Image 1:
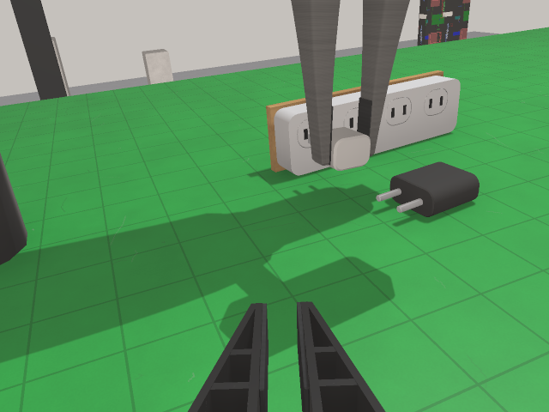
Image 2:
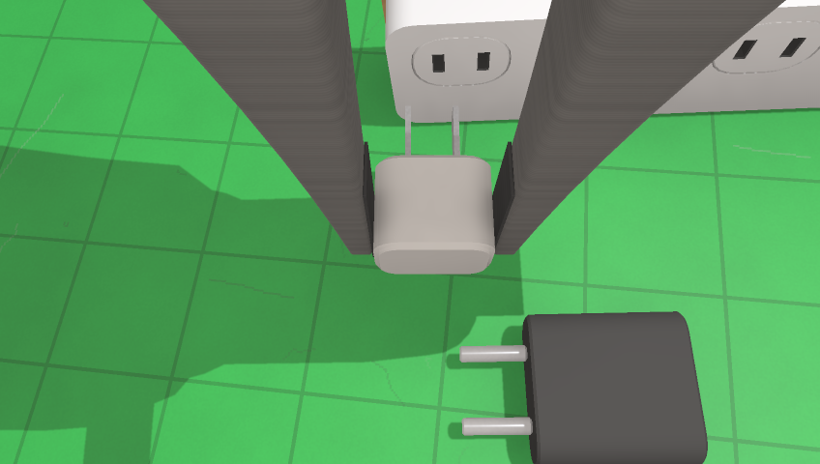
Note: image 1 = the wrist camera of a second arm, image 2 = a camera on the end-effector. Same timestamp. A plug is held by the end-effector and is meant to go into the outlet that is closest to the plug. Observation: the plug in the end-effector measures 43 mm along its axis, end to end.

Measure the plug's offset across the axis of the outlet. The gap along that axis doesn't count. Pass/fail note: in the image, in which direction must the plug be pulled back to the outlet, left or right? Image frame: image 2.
Right
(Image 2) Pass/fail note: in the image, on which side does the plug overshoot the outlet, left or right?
Left
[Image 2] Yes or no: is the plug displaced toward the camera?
Yes
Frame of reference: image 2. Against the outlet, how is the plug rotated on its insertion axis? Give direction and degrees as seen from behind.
Clockwise 4°
